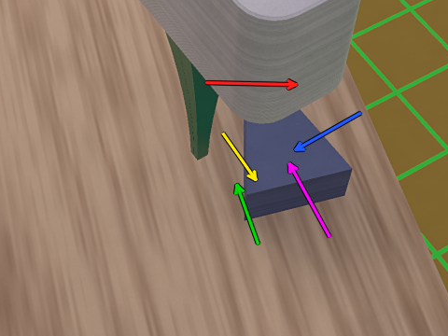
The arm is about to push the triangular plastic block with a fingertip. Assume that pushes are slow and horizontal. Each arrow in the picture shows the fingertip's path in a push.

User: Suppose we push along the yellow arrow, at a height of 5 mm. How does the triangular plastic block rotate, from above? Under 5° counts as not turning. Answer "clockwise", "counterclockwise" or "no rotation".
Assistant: counterclockwise
